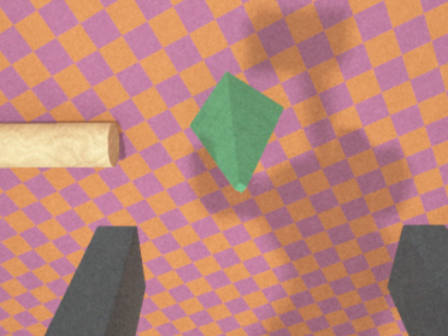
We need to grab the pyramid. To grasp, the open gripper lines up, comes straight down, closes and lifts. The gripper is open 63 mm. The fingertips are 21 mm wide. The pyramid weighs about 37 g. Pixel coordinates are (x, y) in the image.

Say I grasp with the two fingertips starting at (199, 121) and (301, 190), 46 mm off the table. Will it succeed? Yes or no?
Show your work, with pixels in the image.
Way in: clear.
The fingers overlap it by 26 mm from their tips.
Width at the pads: 17 mm
Once gripped, the pads press on it about 15° from head-on.
Weight: about 37 g
Center of mass: (237, 132), 1 mm horizontally from the middle of where it's gripped
The pads can hold that.
Answer: Yes
